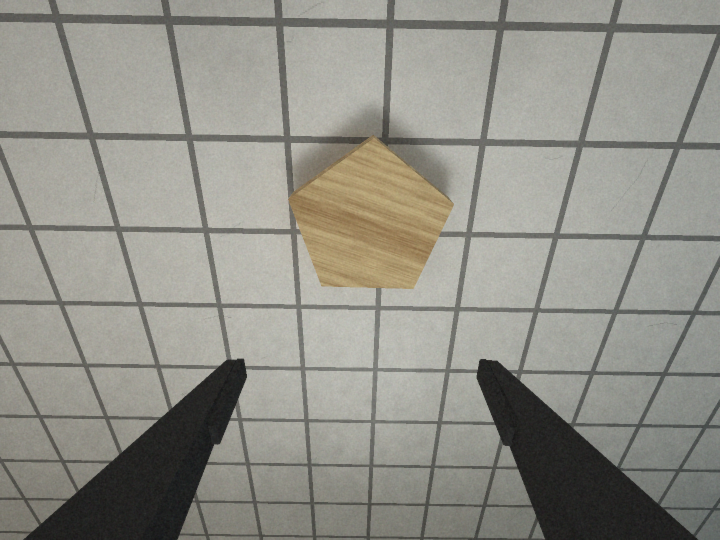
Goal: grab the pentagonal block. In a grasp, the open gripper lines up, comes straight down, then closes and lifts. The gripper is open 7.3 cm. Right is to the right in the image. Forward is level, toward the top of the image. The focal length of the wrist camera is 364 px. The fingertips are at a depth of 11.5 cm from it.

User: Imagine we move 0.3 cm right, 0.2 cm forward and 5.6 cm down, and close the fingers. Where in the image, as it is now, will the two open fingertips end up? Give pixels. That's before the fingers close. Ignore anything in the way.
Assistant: (287, 279) and (449, 279)

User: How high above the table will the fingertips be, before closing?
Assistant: 1.9 cm

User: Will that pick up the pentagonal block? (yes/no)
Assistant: no
